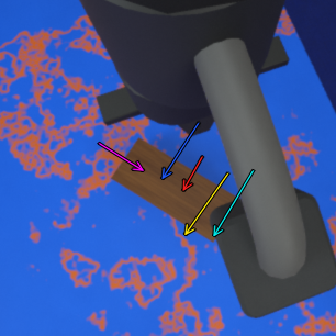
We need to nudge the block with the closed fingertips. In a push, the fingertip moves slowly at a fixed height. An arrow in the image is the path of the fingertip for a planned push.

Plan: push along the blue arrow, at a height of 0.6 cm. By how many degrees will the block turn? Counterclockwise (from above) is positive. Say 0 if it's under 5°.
25
